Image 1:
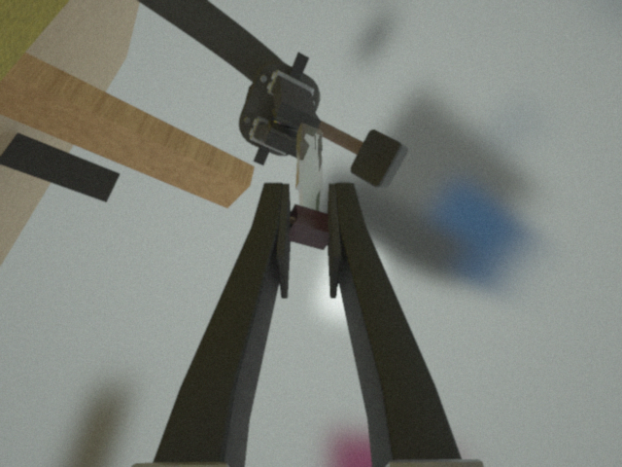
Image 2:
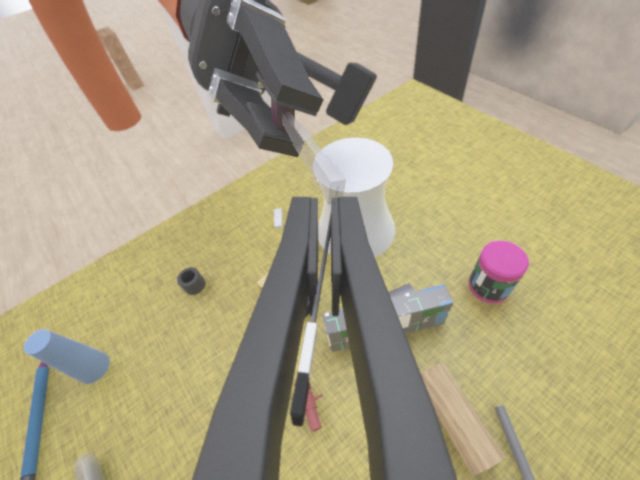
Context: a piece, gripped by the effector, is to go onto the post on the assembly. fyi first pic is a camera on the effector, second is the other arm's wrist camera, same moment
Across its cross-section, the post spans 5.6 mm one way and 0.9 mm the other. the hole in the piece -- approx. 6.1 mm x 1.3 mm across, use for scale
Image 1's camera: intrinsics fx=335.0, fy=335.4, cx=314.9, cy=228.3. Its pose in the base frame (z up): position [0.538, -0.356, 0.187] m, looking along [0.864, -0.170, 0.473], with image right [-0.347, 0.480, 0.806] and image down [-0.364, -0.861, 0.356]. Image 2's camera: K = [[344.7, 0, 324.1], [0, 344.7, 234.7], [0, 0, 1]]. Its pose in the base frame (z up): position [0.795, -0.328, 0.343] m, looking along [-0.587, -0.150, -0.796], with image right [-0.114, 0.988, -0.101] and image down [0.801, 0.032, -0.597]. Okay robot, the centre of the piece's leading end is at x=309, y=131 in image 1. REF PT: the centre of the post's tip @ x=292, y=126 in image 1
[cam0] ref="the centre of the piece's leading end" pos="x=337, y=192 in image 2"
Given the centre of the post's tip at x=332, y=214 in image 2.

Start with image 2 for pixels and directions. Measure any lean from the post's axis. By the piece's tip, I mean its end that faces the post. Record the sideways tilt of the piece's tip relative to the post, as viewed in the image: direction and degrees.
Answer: Right, 30°

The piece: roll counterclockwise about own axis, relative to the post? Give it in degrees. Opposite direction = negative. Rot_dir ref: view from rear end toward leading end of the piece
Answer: 5

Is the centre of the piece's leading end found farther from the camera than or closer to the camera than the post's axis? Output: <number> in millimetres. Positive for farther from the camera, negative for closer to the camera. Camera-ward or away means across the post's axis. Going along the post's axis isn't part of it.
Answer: -8.4

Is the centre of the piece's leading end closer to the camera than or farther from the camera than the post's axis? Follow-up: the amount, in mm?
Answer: closer, 8.4 mm

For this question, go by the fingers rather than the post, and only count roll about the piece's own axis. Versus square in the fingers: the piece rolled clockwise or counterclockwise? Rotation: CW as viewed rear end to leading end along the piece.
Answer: clockwise
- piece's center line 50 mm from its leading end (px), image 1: x=309, y=195
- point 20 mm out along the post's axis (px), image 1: x=299, y=127
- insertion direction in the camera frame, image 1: [-0.21, -0.30, 0.93]
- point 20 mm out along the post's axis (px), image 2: x=337, y=184
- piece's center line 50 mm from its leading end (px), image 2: x=294, y=130
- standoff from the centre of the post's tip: 3.4 mm
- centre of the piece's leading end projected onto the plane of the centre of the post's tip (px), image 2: x=336, y=197
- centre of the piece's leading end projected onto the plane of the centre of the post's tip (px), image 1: x=308, y=131

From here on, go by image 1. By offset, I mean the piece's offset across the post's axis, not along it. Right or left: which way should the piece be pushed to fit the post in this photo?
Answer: It should be pushed to the left.

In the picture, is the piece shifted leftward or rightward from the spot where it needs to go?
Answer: It's shifted rightward.
